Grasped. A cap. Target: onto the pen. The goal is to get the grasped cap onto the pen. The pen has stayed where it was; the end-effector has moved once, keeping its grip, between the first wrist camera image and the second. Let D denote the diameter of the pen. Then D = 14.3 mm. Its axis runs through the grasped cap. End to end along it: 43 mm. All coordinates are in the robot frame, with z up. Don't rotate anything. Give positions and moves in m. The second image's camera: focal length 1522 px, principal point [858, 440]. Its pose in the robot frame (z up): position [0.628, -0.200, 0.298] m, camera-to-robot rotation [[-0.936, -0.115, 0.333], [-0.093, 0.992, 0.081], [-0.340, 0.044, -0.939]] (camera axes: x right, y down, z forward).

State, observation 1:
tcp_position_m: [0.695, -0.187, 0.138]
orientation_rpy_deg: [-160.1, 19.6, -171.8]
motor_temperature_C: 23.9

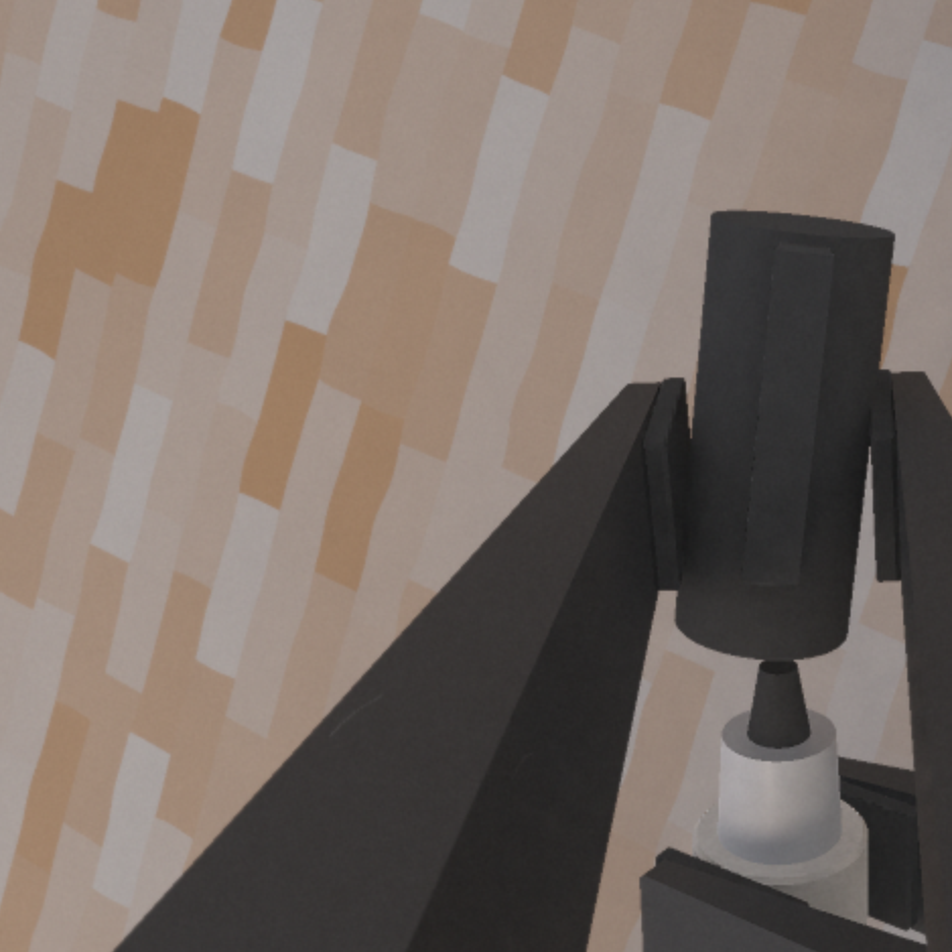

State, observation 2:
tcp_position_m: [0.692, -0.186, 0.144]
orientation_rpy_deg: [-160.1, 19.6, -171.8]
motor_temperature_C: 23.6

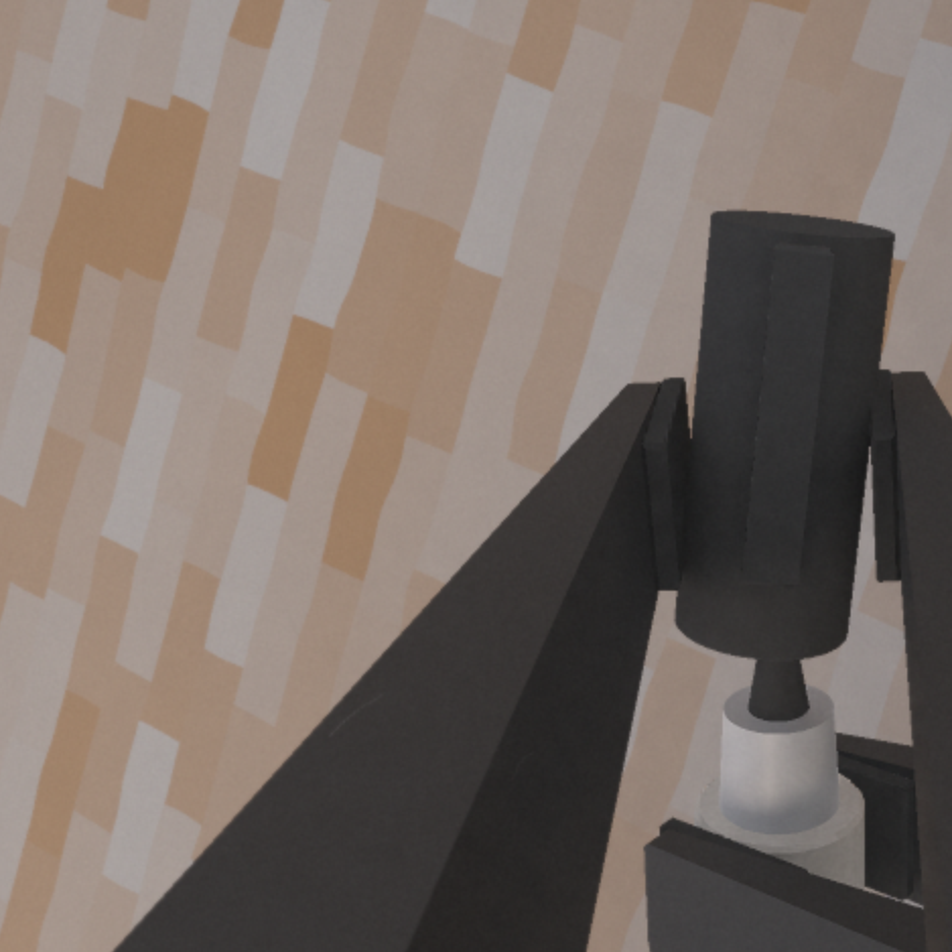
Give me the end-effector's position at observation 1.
[0.695, -0.187, 0.138]

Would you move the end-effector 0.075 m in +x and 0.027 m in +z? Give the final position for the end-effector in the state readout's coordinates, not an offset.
[0.767, -0.186, 0.171]
